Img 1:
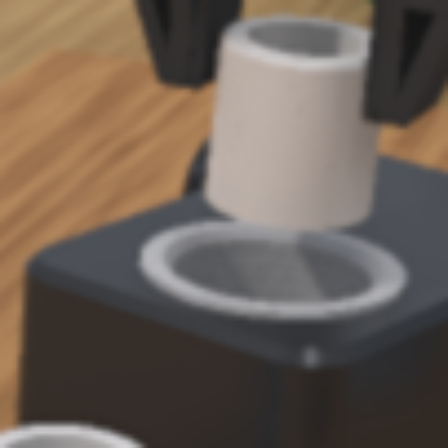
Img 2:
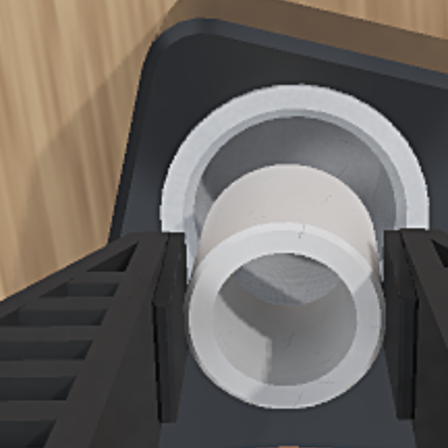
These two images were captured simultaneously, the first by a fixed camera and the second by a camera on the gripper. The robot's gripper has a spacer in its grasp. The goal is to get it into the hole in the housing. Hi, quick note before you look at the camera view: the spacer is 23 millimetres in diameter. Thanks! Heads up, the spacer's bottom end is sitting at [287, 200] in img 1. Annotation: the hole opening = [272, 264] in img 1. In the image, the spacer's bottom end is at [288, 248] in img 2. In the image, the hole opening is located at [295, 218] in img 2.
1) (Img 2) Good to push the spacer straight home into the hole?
Yes. It's lined up and straight, so guide it straight in.
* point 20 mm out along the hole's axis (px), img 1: [285, 128]
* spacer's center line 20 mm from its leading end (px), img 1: [303, 63]
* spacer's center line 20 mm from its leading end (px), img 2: [285, 308]
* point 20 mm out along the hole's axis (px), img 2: [297, 272]
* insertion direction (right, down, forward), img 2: [-0.02, -0.35, 0.94]
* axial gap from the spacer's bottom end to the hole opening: 9.5 mm
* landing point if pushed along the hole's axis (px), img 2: [288, 224]
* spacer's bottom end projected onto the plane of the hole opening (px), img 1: [281, 263]
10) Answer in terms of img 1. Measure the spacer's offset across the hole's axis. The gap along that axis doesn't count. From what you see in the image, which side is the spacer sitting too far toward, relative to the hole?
The right
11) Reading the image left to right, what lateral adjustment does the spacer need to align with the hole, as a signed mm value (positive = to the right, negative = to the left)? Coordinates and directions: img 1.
-1.2 mm
